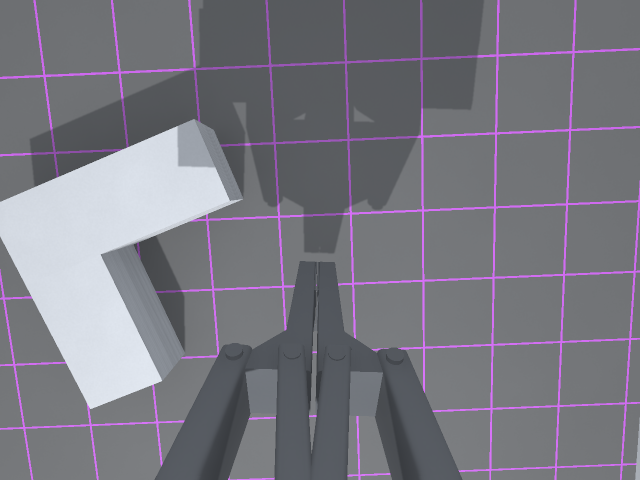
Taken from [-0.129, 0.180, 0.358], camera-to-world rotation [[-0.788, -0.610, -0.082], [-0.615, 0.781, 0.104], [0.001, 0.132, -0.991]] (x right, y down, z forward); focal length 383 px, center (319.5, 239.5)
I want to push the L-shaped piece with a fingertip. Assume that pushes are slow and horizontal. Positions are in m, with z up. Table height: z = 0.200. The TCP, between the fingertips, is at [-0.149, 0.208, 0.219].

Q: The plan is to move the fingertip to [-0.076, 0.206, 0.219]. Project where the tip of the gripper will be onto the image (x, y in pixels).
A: [159, 153]

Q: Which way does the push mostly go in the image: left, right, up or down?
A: left

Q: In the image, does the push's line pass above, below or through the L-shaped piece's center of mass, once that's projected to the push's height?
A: Above it

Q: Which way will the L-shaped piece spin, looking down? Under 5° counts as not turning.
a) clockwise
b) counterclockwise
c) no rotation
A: b

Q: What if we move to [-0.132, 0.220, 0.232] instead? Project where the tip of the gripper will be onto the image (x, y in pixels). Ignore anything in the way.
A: [255, 288]

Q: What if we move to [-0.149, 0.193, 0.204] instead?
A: [339, 244]
